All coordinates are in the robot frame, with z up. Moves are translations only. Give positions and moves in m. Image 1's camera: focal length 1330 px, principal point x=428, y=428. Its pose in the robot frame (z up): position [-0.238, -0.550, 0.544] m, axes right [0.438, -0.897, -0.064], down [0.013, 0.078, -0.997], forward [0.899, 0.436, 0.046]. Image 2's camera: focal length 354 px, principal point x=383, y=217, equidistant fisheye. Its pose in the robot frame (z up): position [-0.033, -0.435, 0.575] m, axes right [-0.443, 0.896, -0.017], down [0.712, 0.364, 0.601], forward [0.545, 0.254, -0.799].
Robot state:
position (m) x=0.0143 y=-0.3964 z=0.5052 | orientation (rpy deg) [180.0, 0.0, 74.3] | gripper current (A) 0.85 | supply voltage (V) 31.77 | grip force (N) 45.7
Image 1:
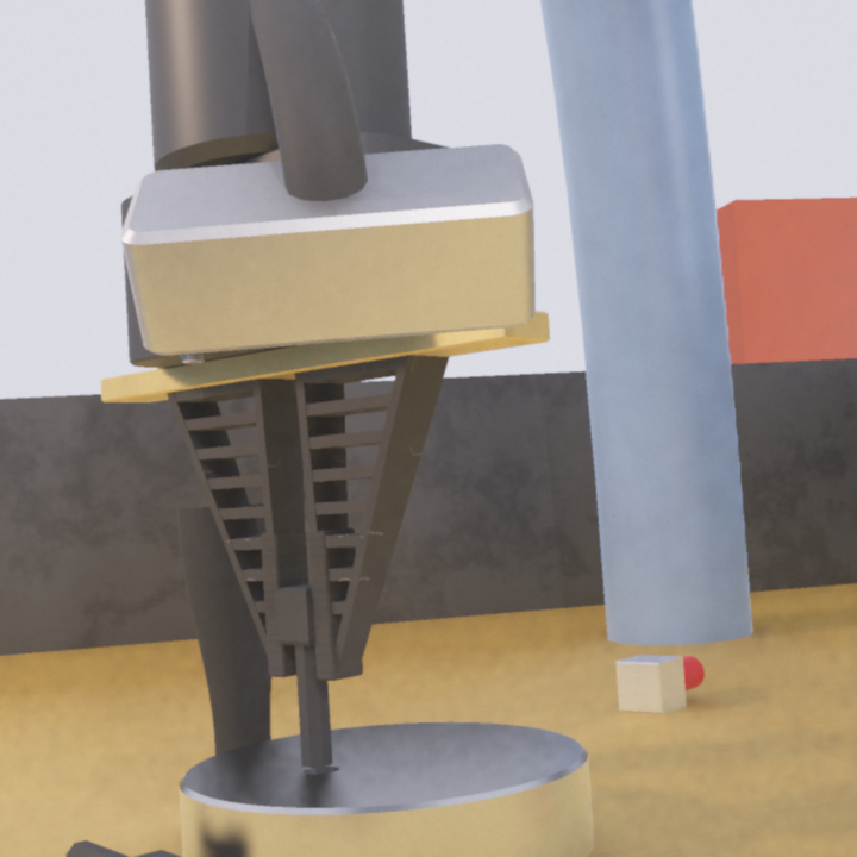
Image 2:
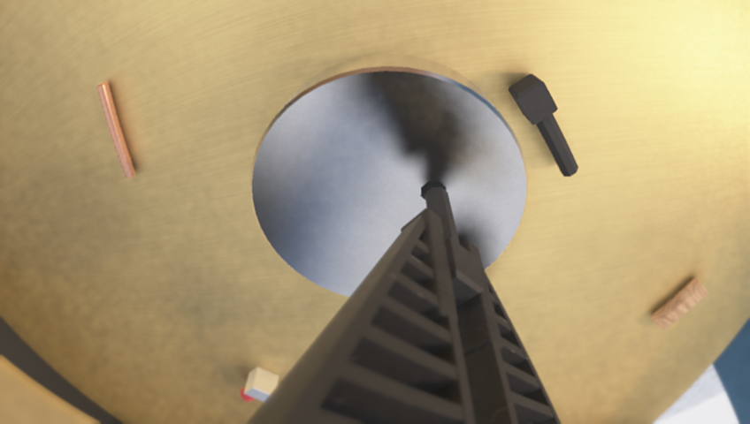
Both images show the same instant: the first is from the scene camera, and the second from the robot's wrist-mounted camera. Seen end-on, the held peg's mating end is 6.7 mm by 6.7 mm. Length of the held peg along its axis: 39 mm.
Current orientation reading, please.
[180.0, 0.0, 74.3]
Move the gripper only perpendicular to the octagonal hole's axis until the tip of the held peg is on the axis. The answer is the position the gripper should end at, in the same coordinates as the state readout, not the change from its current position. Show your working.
Now at x=0.0143 y=-0.3964 z=0.5052
Move by x=-0.0004 y=-0.0012 z=0.0000
x: 0.0143 - 0.0004 = 0.0139
y: -0.3964 - 0.0012 = -0.3976
z: 0.5052 + 0.0000 = 0.5052
Answer: x=0.0139 y=-0.3976 z=0.5052
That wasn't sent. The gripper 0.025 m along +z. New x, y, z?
x=0.0143 y=-0.3964 z=0.5302
